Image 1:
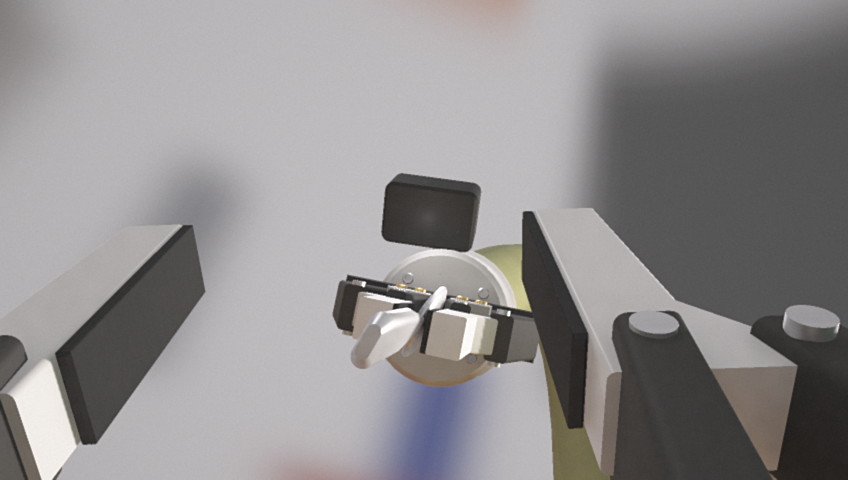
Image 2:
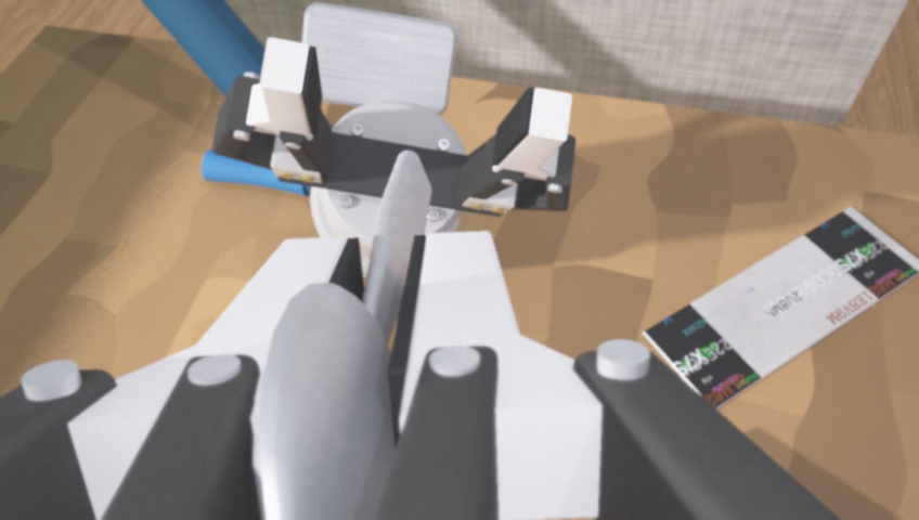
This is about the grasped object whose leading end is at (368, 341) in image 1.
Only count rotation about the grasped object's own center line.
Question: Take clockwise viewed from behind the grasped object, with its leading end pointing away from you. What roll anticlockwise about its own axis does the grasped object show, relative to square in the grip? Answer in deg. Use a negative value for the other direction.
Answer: 19.2

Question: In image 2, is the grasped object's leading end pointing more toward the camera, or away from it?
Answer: away
